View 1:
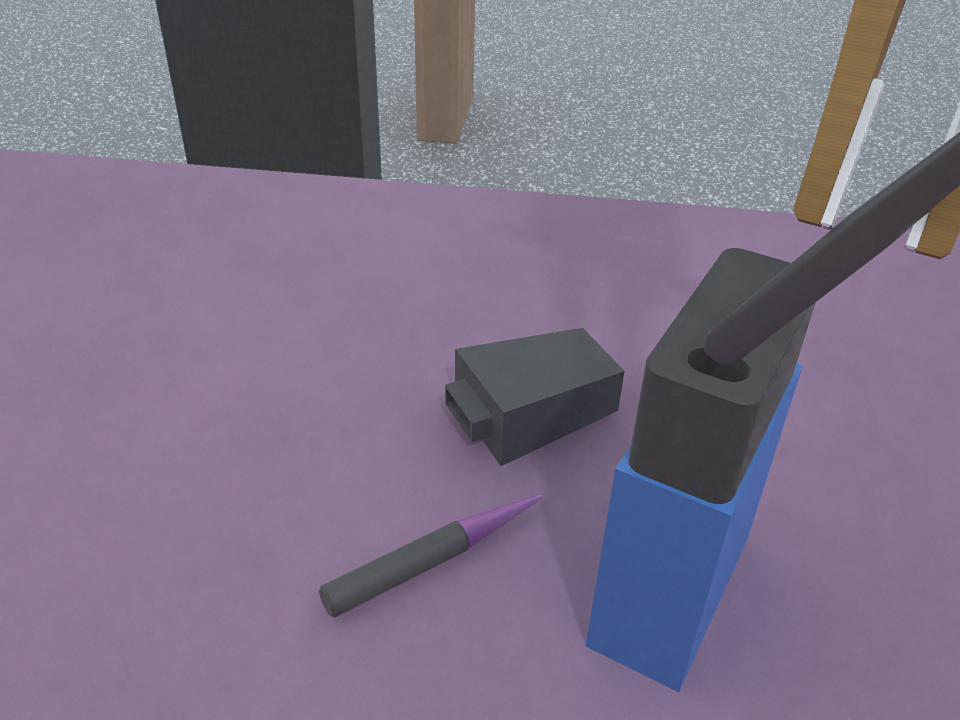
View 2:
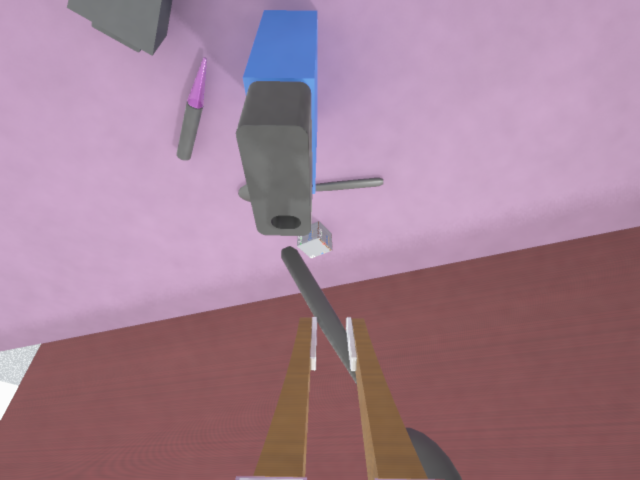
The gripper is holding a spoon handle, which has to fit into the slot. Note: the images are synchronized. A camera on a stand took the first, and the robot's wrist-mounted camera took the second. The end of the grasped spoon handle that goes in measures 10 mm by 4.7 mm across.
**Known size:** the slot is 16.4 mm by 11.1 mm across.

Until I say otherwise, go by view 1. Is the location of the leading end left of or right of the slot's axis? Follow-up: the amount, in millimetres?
left, 1.8 mm

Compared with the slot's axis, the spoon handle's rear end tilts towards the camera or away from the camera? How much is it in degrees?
towards, 9°

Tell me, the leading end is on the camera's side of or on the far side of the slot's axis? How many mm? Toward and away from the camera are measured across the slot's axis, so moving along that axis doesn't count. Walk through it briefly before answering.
View 1: leading end at (713, 354), slot at (718, 364)
View 2: leading end at (286, 248), slot at (286, 222)
Let g be the gap along the axis, d the offset away from view 1's camera, and s the offset to the right in view 1
s ≈ -1.8 mm
In view 1 it looks 2.0 mm out along the axis: 0.8 g + 0.6 d = 2.0
In view 2 it looks 14.4 mm out along the axis: 0.76 g - 0.62 d - 0.21 s = 14.4
Solving: g = 10.1 mm, d = -10.2 mm
Answer: camera's side, 10.2 mm

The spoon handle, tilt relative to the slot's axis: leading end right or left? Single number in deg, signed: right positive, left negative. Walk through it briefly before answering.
Leading end at (713, 354)
50 mm back along its center line: (868, 231)
If it were straight, that would be at (758, 167)
The difference has a component of 121.9 px right
At about 5.11 px/mm, that's 121.9 / 5.11 = 23.9 mm
Its rear end leans asin(23.9 / 50) = 29° that way, so its leading end points left
Answer: -29

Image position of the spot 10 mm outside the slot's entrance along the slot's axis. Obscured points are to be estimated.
(726, 333)

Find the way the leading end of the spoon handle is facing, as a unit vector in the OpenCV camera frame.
[-0.43, 0.49, 0.76]

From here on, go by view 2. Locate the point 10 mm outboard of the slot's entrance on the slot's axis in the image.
(284, 236)

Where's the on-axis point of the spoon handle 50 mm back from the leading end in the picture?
(331, 325)

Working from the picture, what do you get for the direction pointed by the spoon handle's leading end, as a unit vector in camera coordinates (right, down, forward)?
[-0.48, -0.72, 0.50]

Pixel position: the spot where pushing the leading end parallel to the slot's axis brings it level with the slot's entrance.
(287, 234)

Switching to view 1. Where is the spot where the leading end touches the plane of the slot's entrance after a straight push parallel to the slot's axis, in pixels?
(705, 386)

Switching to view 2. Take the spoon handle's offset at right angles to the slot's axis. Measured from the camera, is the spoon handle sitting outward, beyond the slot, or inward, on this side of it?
Outward

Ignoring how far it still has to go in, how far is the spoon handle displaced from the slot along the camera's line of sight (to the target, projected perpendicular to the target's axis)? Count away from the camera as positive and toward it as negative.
+10.3 mm
